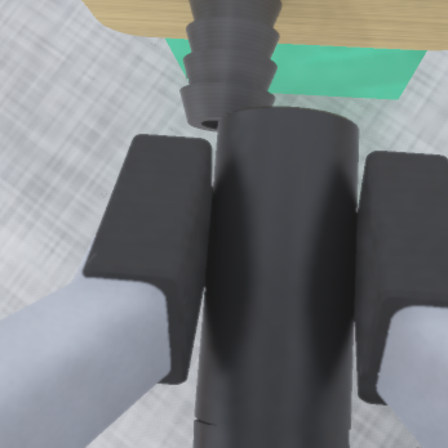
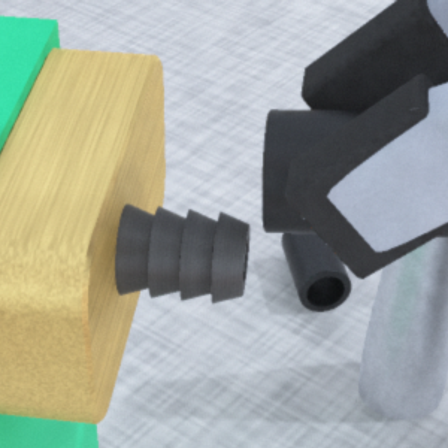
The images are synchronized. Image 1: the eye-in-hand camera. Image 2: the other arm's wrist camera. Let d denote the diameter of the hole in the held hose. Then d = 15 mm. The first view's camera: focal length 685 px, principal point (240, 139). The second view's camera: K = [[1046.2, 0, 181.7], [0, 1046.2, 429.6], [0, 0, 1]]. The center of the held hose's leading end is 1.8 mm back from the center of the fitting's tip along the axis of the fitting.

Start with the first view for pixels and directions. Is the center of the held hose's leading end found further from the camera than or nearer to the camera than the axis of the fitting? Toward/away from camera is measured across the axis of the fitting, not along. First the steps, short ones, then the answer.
The first view: leading end at (288, 126), fitting at (225, 125)
The second view: leading end at (266, 171), fitting at (246, 260)
Let g be the gap along the axis, d the offset away from the first view's camera, and s the offset to the right in the first view
s ≈ 9.0 mm
In the first view it looks -0.5 mm out along the axis: 0.98 g + 0.21 d - 0.01 s = -0.5
In the second view it looks -14.0 mm across the axis (down is positive): 0.83 d - 0.56 s = -14.0
Solving: g = 1.9 mm, d = -10.8 mm
So: Nearer
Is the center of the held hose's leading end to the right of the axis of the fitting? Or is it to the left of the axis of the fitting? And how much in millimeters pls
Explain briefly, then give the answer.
Leading end at (288, 126), fitting at (225, 125)
Gap along the axis ≈ 1.8 mm
Pushed straight on, it lands at (289, 113)
Its miss has a component of 62.7 px to the right
Scale that way ≈ 7.0 px/mm
Offset = 62.7 / 7.0 = 9.0 mm
So: Right, 9.0 mm
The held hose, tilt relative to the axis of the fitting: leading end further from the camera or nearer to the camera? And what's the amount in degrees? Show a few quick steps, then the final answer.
Leading end at (288, 126)
30 mm back along its center line: (275, 359)
If it were straight, that would be at (273, 358)
The difference has a component of 2.0 px nearer to the camera
At about 1.06 px/mm, that's 2.0 / 1.06 = 1.9 mm
Its rear end leans asin(1.9 / 30) = 4° that way, so its leading end points further from the camera
So: Further, 4°
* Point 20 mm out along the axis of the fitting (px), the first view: (214, 259)
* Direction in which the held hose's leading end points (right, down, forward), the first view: [0.07, -0.97, 0.25]
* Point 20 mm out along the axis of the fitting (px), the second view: (372, 271)
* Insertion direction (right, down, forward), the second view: [-0.99, -0.11, 0.11]
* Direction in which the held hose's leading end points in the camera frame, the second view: [-0.99, -0.05, 0.14]
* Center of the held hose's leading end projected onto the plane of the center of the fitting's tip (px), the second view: (255, 170)
